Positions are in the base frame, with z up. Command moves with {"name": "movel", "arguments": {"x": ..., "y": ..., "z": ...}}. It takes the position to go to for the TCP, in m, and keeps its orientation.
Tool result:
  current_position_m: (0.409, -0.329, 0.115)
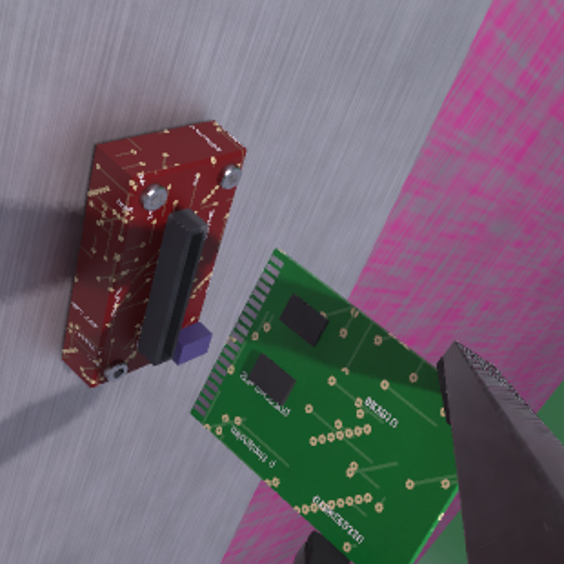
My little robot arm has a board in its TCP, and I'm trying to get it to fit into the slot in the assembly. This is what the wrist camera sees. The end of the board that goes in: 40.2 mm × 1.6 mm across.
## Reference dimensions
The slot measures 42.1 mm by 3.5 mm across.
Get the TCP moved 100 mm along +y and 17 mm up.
{"name": "movel", "arguments": {"x": 0.409, "y": -0.229, "z": 0.132}}
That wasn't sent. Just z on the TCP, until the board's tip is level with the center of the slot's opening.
{"name": "movel", "arguments": {"x": 0.409, "y": -0.329, "z": 0.082}}
